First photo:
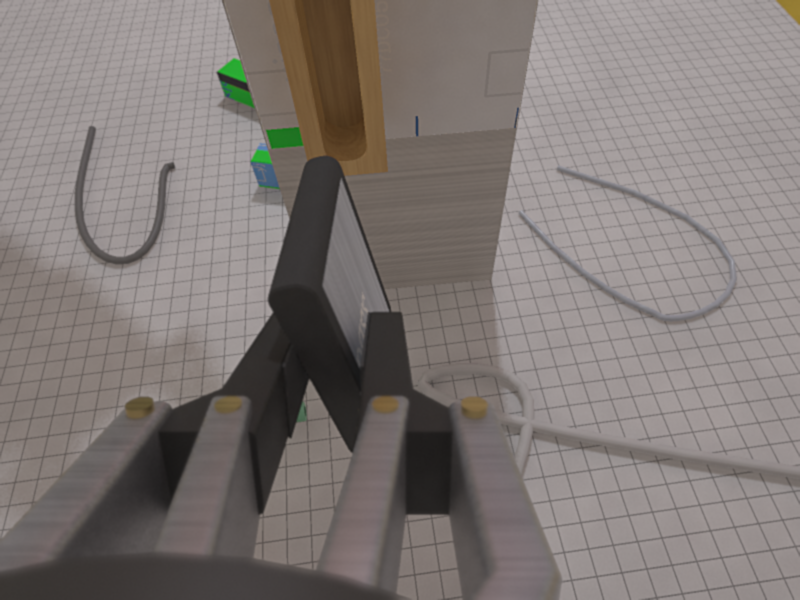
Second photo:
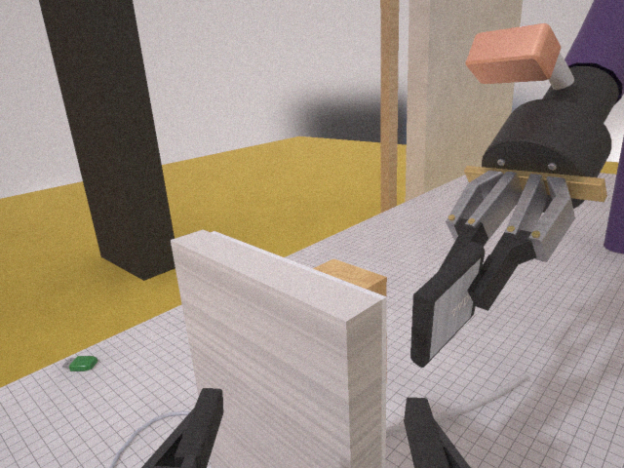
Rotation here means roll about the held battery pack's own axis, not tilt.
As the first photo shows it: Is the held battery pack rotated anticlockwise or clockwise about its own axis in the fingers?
anticlockwise
